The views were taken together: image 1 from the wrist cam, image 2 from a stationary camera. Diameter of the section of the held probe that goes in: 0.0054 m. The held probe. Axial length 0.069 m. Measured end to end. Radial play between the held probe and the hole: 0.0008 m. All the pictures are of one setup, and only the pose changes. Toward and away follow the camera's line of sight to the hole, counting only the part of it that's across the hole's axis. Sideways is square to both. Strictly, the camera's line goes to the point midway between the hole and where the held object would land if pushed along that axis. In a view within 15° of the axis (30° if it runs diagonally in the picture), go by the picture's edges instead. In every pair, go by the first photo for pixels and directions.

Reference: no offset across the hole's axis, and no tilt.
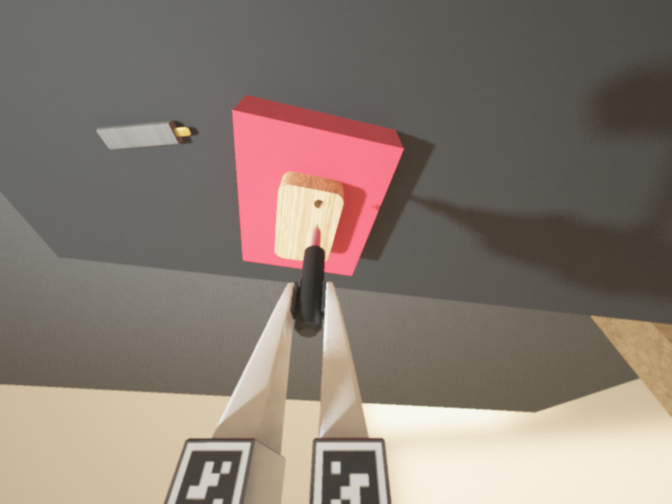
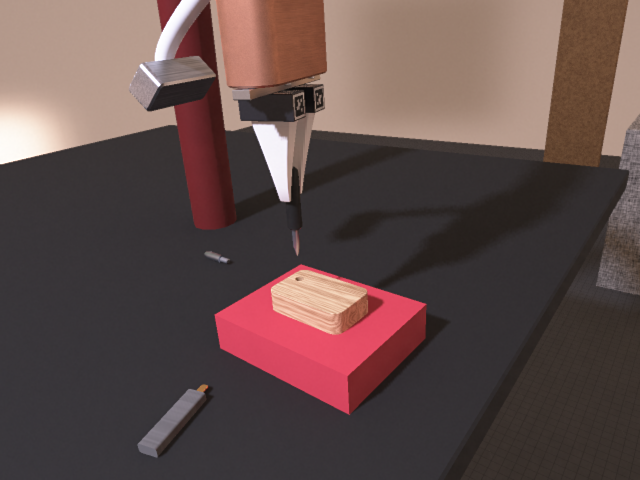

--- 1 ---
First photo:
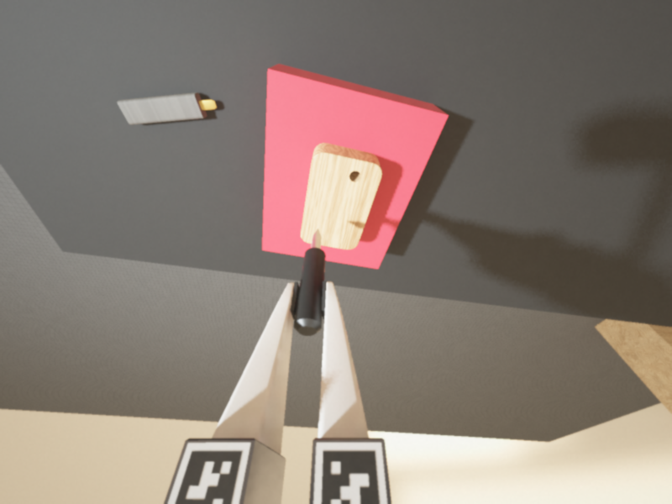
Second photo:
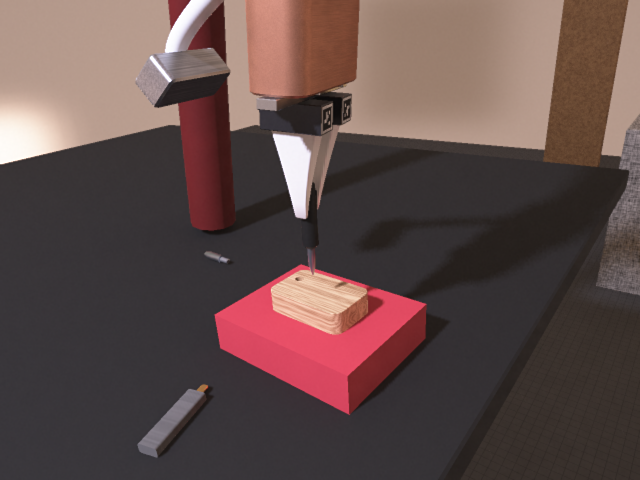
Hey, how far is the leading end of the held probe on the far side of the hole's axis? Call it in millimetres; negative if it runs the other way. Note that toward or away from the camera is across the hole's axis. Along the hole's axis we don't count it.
25

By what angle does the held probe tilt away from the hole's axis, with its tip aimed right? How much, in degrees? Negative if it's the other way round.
0

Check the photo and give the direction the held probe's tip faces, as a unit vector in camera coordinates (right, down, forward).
[0.01, -0.65, 0.76]

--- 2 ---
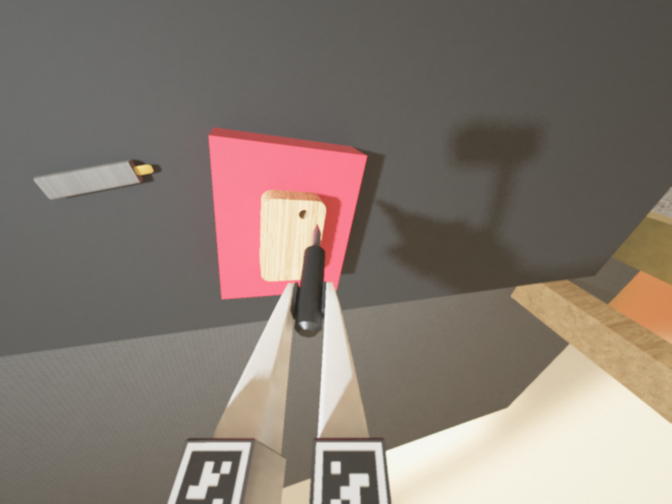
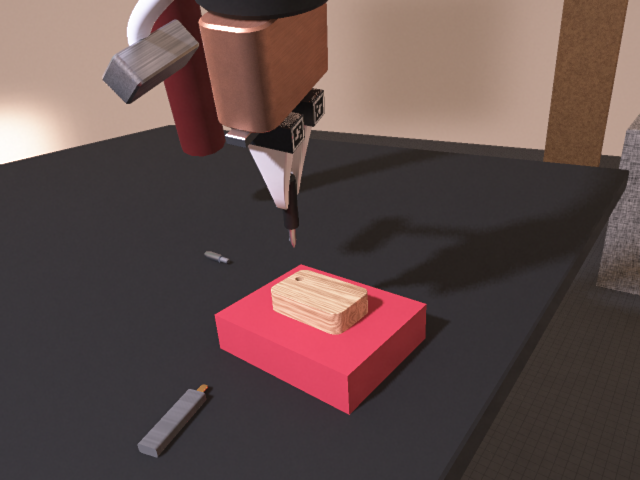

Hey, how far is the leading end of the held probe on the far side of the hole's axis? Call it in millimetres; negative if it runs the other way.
-3

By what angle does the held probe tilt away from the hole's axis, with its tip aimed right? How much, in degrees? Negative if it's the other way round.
20

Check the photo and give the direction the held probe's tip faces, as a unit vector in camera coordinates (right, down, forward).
[0.00, -0.71, 0.70]

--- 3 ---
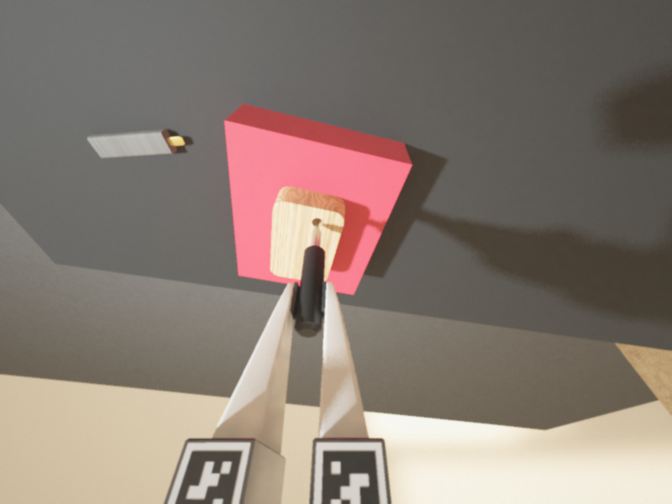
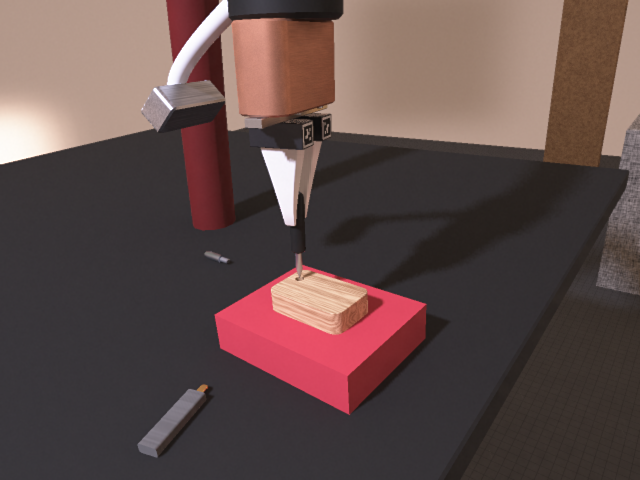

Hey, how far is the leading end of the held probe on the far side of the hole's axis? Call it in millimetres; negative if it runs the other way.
0

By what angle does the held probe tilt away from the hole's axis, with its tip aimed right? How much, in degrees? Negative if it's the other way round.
-3

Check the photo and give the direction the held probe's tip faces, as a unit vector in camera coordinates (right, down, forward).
[0.00, -0.71, 0.70]

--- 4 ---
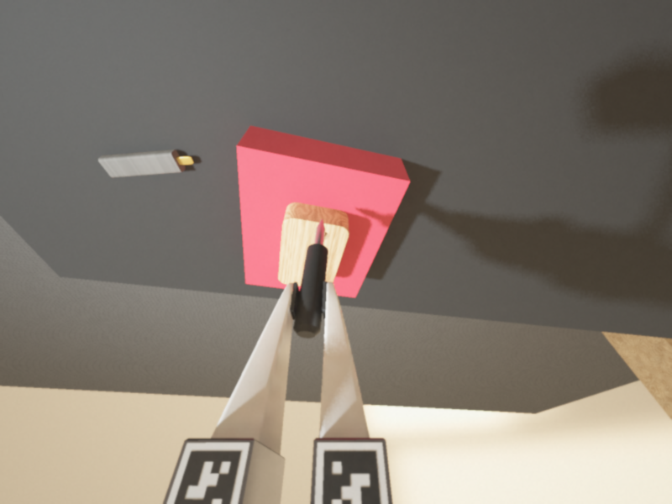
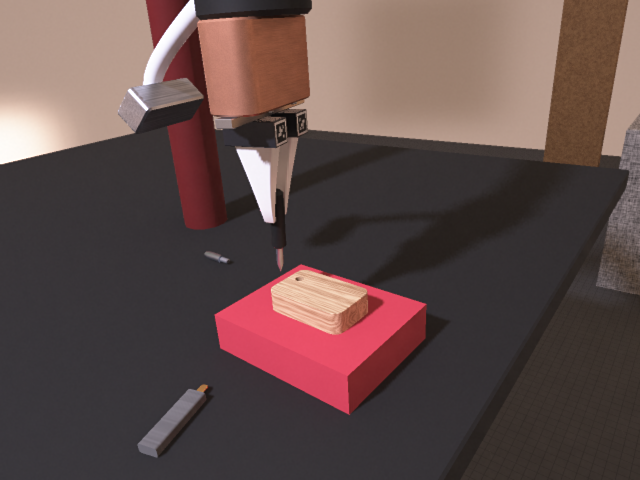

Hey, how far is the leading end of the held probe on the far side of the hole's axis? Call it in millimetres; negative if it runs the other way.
-16

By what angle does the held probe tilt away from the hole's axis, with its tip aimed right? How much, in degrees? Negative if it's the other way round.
3

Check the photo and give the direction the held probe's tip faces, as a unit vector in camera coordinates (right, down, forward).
[0.06, -0.76, 0.65]
